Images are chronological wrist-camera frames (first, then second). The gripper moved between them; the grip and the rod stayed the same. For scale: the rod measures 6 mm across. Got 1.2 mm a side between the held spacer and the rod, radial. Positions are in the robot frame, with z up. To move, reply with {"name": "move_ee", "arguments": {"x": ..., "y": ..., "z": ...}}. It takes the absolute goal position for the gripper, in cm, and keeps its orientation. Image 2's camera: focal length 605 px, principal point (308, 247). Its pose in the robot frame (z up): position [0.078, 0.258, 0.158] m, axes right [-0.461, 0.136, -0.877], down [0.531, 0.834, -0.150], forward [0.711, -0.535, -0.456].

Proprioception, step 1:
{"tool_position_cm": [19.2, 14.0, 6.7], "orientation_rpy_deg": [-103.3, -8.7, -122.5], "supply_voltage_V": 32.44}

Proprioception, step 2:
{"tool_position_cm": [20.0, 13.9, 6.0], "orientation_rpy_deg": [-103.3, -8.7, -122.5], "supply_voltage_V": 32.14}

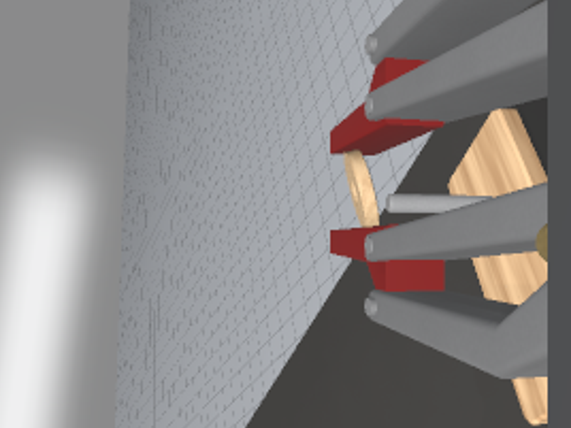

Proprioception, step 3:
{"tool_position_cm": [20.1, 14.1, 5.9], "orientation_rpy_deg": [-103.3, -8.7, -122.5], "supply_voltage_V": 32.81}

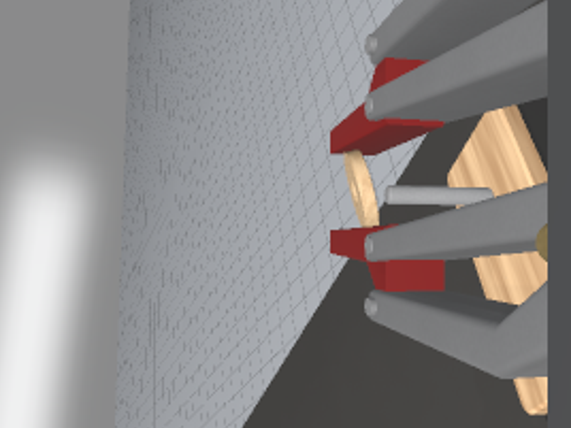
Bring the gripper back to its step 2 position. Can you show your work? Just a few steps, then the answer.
Now at [20.1, 14.1, 5.9]
Move by [-0.1, -0.2, 0.1]
x: 20.1 - 0.1 = 20.0
y: 14.1 - 0.2 = 13.9
z: 5.9 + 0.1 = 6.0
Answer: {"name": "move_ee", "arguments": {"x": 20.0, "y": 13.9, "z": 6.0}}
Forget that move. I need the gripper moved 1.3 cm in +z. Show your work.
Now at [20.1, 14.1, 5.9]
Move by [0.0, 0.0, 1.3]
x: 20.1 + 0.0 = 20.1
y: 14.1 + 0.0 = 14.1
z: 5.9 + 1.3 = 7.2
Answer: {"name": "move_ee", "arguments": {"x": 20.1, "y": 14.1, "z": 7.2}}
